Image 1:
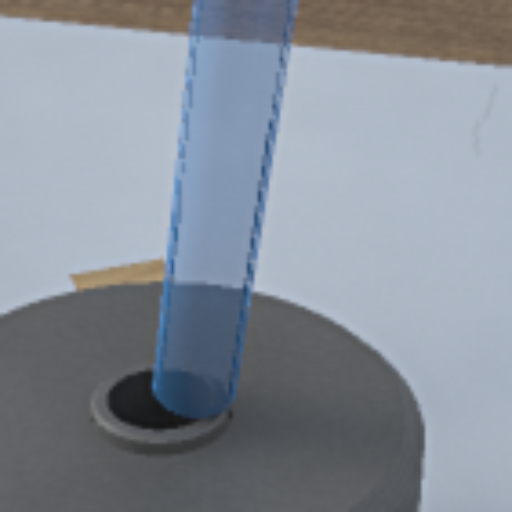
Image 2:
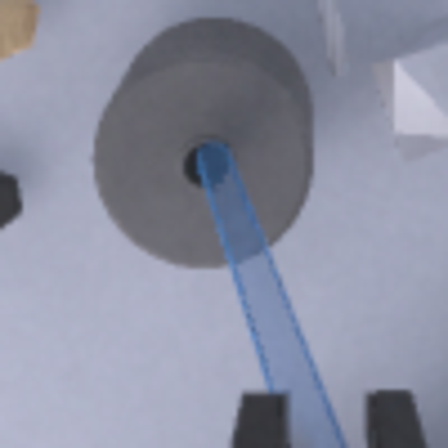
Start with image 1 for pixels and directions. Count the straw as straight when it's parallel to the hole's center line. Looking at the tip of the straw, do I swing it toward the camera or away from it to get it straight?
Toward

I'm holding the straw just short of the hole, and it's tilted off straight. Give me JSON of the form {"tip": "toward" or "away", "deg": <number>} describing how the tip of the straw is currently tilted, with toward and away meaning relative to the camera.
{"tip": "away", "deg": 11.3}

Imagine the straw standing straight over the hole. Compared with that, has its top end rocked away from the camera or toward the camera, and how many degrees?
Toward the camera, 11.3 degrees.

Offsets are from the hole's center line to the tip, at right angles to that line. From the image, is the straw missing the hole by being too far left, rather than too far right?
No

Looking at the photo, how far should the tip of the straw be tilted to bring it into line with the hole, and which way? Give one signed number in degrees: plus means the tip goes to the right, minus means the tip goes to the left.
5.8°

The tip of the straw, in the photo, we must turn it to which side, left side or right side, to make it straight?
right
